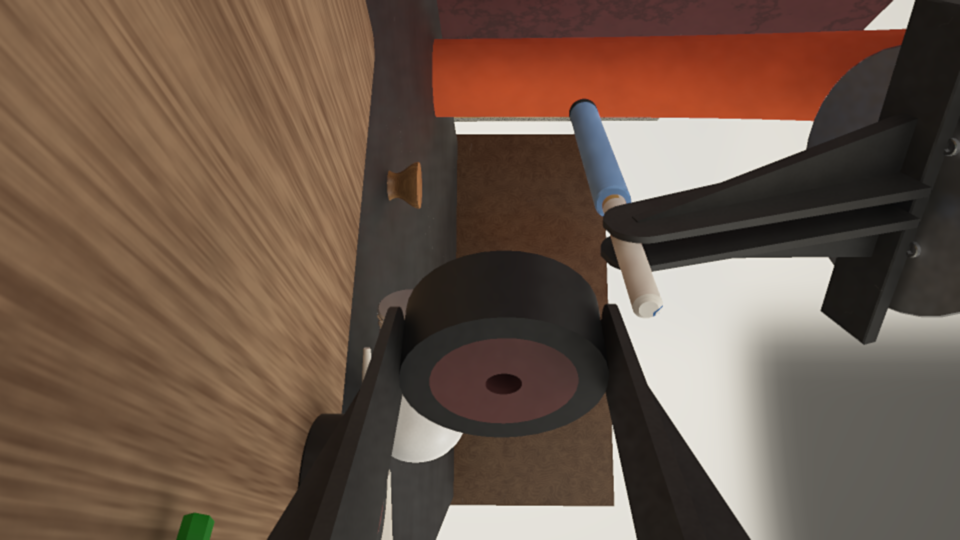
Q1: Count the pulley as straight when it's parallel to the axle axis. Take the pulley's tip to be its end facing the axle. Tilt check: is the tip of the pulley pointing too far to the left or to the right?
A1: right
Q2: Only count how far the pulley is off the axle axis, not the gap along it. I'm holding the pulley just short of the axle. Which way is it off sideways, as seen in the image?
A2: Left.
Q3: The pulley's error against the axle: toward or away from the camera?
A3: Toward
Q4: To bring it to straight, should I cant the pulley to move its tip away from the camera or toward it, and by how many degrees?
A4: Tip away from the camera, 13°
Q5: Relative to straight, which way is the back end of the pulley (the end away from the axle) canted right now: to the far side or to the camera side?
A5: Far side
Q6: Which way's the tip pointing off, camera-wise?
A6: Toward the camera.
